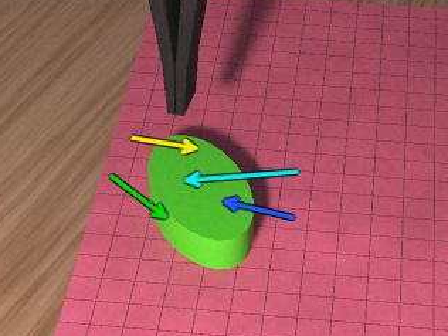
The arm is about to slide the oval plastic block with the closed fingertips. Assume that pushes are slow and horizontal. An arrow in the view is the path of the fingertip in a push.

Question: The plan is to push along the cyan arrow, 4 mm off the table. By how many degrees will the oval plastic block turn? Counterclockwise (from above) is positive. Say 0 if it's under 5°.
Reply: 37
